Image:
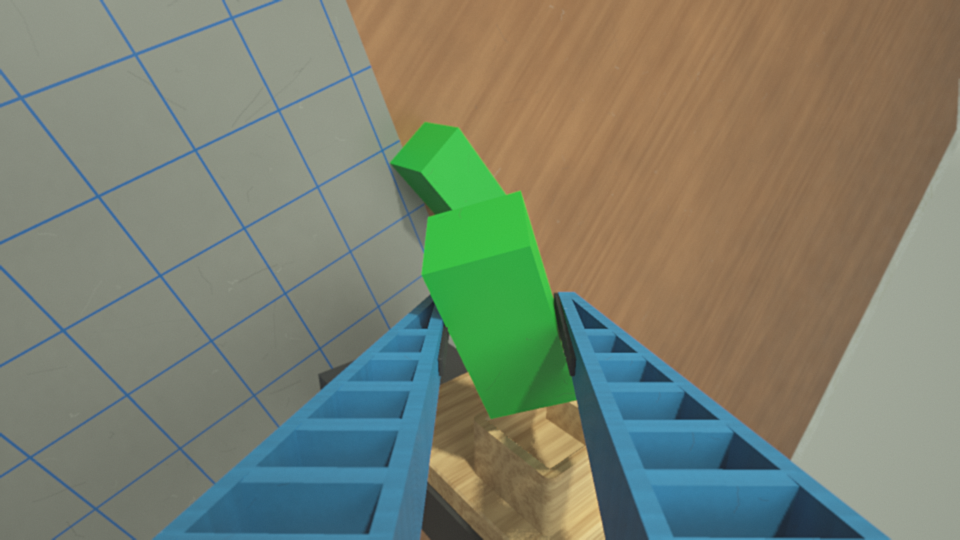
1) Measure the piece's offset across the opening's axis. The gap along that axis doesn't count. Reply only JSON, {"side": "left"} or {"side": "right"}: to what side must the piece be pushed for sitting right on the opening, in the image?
{"side": "right"}
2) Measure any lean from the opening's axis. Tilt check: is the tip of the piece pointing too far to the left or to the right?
right
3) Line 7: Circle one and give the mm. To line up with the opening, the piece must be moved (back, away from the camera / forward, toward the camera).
Forward, toward the camera, 1 mm
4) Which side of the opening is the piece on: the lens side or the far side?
the far side
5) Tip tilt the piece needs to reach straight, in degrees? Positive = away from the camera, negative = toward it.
-16°
